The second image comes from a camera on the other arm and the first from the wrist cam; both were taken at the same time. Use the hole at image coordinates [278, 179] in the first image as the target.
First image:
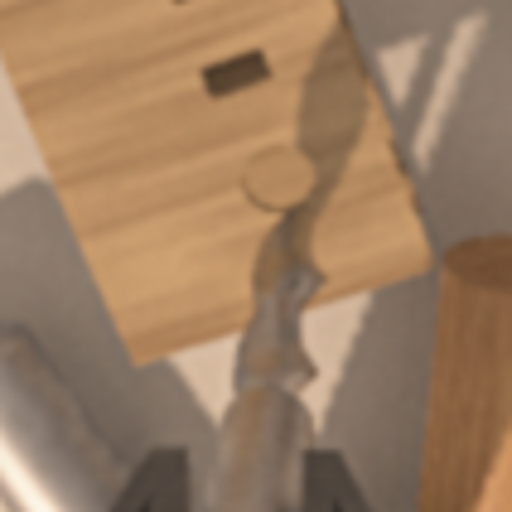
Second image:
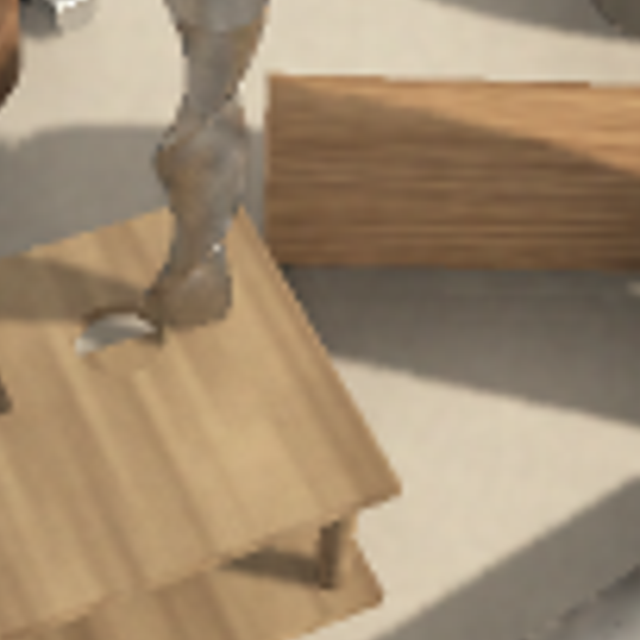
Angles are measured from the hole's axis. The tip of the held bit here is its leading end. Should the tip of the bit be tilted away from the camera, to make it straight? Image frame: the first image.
Yes
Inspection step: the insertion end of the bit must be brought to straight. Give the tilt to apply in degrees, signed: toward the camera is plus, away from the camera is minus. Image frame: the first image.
-3°
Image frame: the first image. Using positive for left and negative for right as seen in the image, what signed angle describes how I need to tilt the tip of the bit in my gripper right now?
4°
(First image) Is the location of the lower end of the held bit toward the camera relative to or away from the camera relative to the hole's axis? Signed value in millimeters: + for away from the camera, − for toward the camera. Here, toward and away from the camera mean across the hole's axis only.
9
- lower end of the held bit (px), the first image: (296, 235)
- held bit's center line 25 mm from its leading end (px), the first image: (286, 301)
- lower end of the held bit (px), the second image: (186, 307)
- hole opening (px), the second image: (119, 338)
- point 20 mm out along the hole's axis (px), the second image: (116, 243)
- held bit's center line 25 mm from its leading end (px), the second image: (196, 193)
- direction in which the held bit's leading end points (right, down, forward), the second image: [-0.15, 0.60, 0.78]
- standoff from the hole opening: 3 mm
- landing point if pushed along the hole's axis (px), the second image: (185, 319)
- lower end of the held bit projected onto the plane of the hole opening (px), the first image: (296, 229)
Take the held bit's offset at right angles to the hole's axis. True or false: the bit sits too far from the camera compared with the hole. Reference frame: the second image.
True
